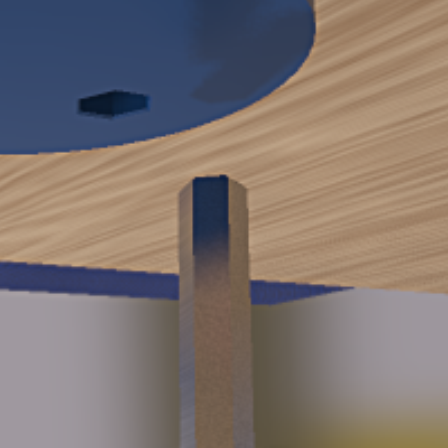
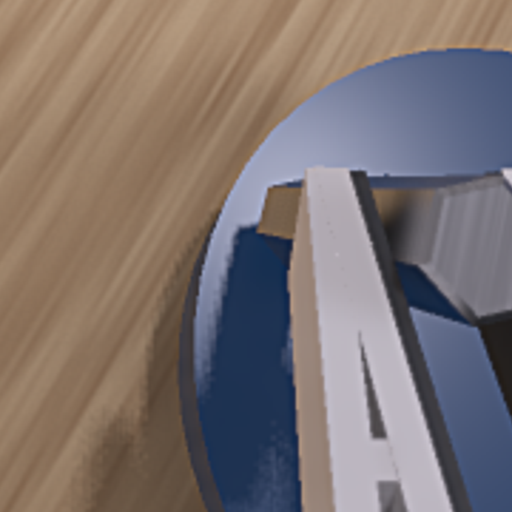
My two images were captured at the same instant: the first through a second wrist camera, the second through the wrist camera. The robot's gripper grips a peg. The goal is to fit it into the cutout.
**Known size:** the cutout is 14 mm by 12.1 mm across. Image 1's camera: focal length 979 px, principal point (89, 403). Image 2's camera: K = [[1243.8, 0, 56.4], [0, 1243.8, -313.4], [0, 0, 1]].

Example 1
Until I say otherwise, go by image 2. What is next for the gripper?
Swing the peg's rear end 3.2 deg left and 9.7 deg up in the image, pivoting on its tip. Roll it 18.3 deg counterclockwise, as seen from its rear end. Shift the peg 16.3 mm right and 1.4 mm up in the image. Then push it straight in.
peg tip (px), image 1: (212, 187)
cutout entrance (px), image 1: (114, 105)
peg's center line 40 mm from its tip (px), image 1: (216, 412)
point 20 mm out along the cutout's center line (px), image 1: (119, 218)
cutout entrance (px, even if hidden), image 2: (393, 228)
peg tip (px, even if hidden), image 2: (298, 222)
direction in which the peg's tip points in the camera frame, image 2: [-0.04, 0.37, 0.93]
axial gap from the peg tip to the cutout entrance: 15.7 mm
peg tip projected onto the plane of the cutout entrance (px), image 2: (282, 239)
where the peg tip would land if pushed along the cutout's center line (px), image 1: (207, 98)
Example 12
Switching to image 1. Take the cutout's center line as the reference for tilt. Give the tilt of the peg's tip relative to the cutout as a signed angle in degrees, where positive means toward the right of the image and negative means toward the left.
+2.4°
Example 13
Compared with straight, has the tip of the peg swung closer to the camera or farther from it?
farther
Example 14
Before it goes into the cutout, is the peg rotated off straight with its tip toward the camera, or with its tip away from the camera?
It's rotated with its tip away from the camera.
